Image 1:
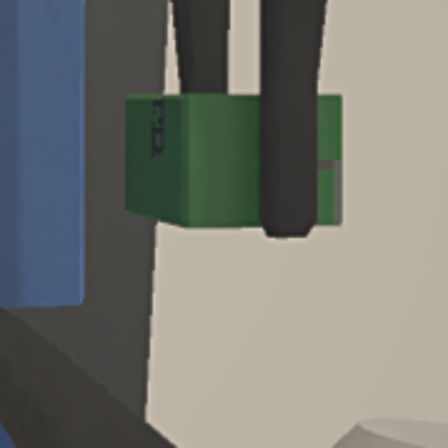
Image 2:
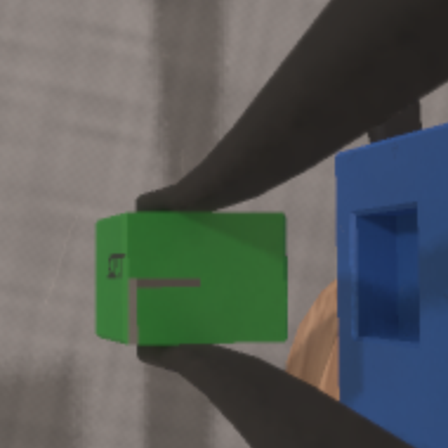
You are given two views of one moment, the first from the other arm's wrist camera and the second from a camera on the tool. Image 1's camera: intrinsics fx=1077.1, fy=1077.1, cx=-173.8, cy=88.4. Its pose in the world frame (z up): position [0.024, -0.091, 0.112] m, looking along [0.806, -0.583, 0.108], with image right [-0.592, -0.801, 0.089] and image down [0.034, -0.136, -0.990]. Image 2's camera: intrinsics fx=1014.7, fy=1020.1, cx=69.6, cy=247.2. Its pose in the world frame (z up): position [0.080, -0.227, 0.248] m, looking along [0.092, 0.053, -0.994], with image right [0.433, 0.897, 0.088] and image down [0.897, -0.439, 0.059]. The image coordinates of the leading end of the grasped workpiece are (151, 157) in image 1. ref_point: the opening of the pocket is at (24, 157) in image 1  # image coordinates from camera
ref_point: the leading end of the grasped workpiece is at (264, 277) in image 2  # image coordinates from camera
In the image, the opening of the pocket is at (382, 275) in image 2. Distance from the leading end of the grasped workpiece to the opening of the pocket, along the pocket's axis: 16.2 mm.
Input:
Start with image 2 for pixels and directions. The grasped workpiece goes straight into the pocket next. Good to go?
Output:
Yes. It's lined up and straight, so slide it straight in.
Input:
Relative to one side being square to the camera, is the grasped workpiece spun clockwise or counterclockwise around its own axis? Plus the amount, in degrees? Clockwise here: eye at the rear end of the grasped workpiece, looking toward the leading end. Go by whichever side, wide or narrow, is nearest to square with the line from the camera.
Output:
0°
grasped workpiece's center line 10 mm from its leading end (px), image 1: (227, 156)
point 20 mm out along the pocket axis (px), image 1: (181, 156)
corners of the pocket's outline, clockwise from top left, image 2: (352, 215), (414, 207), (417, 343), (354, 336)
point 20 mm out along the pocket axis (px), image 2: (237, 276)
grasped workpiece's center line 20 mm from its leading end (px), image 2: (112, 278)
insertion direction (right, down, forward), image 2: [0.98, 0.00, 0.19]
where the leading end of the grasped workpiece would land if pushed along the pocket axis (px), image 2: (382, 276)
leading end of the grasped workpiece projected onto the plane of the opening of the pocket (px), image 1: (24, 158)
